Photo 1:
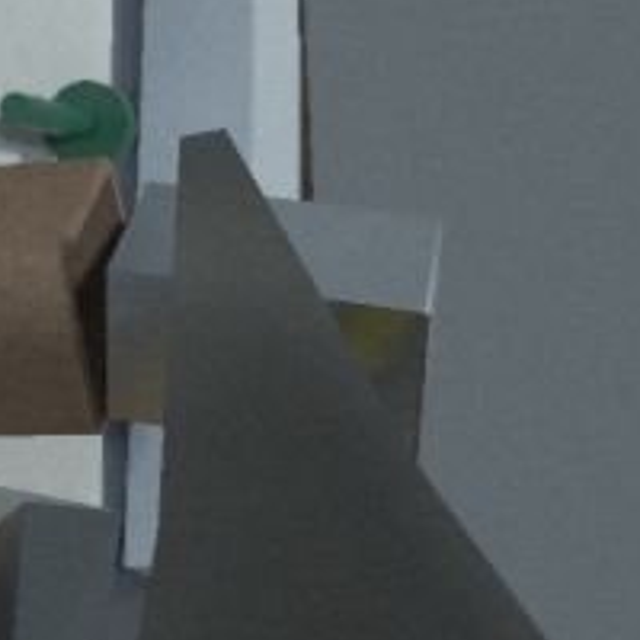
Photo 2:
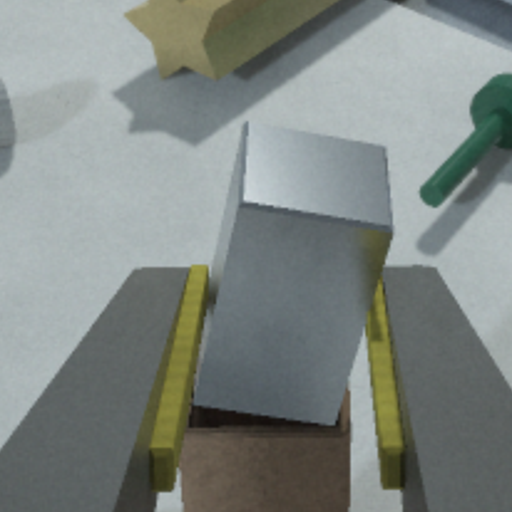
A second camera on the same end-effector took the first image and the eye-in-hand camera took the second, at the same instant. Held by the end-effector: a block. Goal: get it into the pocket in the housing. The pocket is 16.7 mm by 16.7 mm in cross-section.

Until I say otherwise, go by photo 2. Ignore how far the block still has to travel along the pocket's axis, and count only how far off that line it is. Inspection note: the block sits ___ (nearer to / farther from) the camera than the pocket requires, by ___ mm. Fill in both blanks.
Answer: Nearer to, 0.9 mm
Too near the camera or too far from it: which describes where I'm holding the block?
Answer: Too near the camera.
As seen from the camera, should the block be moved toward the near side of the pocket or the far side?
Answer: far
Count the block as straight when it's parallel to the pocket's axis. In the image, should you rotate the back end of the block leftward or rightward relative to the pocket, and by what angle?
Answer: Leftward, 12°
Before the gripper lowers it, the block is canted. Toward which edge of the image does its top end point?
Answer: Right
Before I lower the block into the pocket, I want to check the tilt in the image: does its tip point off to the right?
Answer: No
